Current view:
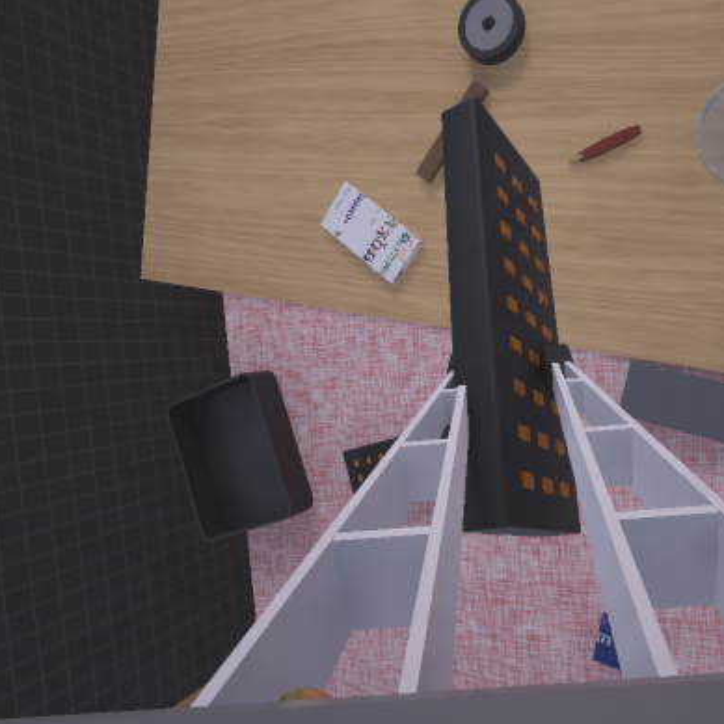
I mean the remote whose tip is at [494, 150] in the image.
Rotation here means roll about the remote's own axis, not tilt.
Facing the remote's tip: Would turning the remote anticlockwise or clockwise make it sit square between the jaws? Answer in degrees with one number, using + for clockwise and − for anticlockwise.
-25
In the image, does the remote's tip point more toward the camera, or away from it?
away
